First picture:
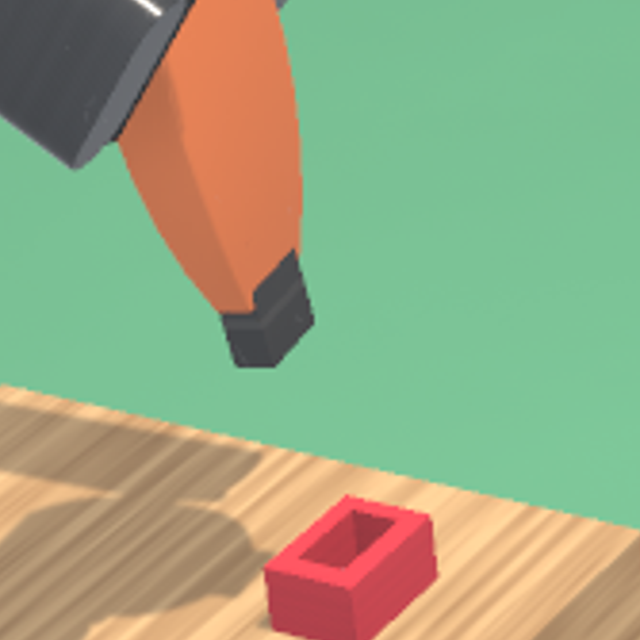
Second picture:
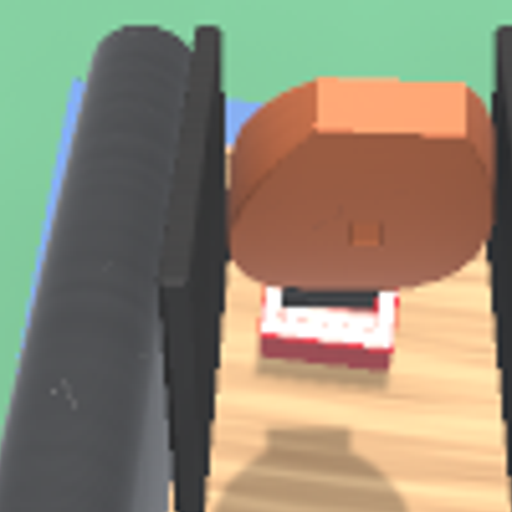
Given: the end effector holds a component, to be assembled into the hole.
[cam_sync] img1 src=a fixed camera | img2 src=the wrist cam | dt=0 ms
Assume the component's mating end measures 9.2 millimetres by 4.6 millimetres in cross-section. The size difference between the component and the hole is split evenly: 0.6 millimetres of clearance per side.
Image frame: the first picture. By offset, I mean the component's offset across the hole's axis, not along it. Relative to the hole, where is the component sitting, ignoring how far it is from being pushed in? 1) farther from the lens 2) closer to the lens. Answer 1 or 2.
1
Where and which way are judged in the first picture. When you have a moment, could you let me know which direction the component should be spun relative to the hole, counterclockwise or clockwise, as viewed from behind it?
Clockwise
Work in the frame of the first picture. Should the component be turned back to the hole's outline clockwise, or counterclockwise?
clockwise
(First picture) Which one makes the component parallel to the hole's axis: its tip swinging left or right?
Left
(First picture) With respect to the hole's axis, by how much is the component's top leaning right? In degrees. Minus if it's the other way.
-7.4
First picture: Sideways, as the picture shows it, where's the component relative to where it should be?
Too far left
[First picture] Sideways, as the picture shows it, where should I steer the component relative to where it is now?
Further right
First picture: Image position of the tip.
[275, 345]
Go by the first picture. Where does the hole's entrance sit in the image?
[347, 537]
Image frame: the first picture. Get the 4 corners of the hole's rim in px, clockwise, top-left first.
[295, 557], [351, 507], [398, 518], [343, 568]
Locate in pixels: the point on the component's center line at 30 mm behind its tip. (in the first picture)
[201, 86]
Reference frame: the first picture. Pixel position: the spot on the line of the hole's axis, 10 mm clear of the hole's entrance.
[336, 455]
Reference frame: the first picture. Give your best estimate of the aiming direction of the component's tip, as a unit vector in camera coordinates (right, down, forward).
[0.16, 0.87, 0.47]
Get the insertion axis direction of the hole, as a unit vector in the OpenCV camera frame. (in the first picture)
[0.03, 0.89, 0.46]
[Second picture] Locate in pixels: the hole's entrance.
[330, 298]
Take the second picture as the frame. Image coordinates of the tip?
[326, 286]
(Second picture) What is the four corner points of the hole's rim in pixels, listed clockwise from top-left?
[287, 268], [379, 279], [374, 328], [281, 317]
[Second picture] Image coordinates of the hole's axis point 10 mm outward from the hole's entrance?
[333, 268]
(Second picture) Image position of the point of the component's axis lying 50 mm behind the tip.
[379, 142]
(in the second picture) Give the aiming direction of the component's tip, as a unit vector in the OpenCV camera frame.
[-0.10, 0.41, 0.90]
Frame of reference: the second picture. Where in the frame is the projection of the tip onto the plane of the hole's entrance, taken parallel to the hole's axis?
[321, 349]
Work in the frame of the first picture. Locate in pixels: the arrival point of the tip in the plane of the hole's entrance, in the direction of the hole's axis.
[299, 524]
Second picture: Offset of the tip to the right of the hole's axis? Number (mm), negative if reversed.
-1
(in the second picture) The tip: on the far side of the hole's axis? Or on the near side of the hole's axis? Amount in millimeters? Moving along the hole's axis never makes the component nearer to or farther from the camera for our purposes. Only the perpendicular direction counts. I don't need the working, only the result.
Near side, 6 mm
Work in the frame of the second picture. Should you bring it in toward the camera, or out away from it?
Out away from it
